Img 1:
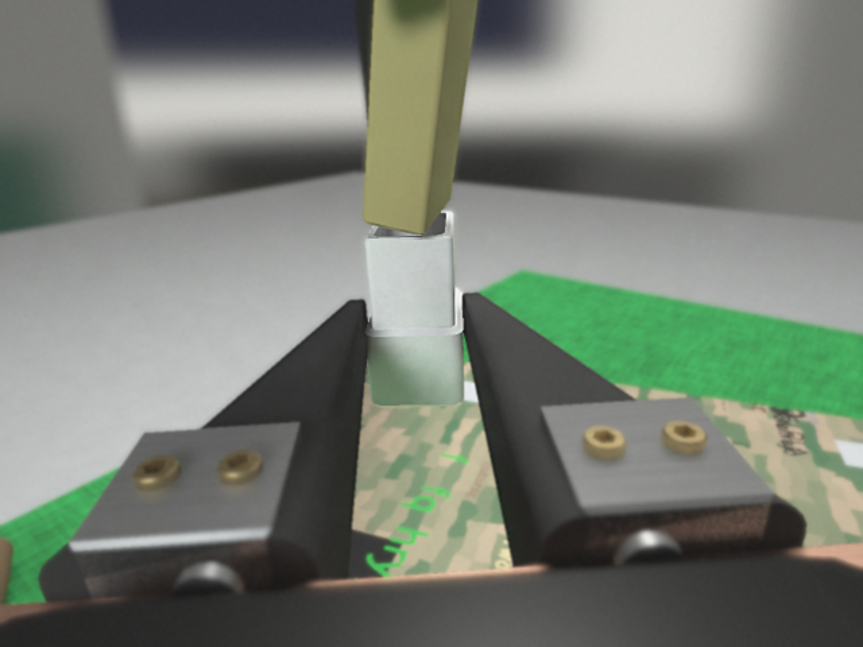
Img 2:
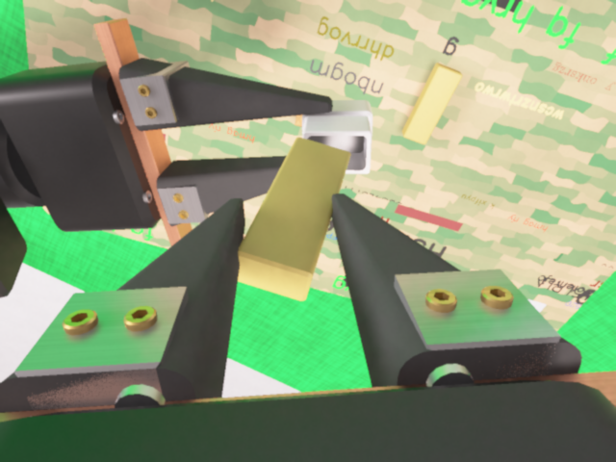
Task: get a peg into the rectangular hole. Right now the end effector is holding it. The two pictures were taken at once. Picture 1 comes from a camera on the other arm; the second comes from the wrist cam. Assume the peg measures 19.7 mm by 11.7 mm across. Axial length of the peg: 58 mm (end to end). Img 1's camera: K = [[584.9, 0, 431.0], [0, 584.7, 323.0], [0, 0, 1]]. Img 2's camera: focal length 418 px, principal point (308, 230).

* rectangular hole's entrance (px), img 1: (412, 223)
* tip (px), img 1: (408, 212)
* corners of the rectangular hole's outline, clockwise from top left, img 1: (385, 213), (446, 211), (444, 234), (372, 237)
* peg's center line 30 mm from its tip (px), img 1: (425, 37)
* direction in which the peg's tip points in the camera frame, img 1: [-0.11, 0.83, 0.54]
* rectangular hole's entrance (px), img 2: (336, 153)
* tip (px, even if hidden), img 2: (320, 156)
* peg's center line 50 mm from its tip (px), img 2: (279, 257)
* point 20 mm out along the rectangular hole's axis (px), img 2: (336, 178)
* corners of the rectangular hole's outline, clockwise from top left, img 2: (306, 135), (367, 135), (365, 170), (307, 170)
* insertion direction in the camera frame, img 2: [0.06, -0.54, 0.84]
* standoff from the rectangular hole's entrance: 3.3 mm
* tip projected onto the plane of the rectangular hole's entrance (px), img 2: (321, 153)
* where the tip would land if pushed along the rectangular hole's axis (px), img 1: (409, 229)
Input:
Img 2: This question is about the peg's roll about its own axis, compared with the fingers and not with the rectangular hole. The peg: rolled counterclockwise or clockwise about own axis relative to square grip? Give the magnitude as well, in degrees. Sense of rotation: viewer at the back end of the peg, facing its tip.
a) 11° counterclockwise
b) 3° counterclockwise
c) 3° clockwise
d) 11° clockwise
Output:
d
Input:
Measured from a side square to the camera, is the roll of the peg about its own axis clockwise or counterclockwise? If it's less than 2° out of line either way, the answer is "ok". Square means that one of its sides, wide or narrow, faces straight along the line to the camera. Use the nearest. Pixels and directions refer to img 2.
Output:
counterclockwise
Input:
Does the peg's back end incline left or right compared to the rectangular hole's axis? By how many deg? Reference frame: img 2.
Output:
left, 10°
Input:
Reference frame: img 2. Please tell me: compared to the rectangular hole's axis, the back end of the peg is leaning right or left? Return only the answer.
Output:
left
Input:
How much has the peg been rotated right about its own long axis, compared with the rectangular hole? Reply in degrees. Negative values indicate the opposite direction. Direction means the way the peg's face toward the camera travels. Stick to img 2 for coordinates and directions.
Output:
13
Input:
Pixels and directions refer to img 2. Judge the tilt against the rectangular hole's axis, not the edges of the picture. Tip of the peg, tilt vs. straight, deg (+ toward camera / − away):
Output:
10°
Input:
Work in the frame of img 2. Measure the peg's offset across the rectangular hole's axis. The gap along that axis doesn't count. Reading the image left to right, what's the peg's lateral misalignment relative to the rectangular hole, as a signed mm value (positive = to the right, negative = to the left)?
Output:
-5.5 mm
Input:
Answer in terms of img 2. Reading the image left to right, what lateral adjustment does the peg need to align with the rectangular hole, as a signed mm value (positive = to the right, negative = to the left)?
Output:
+5.5 mm
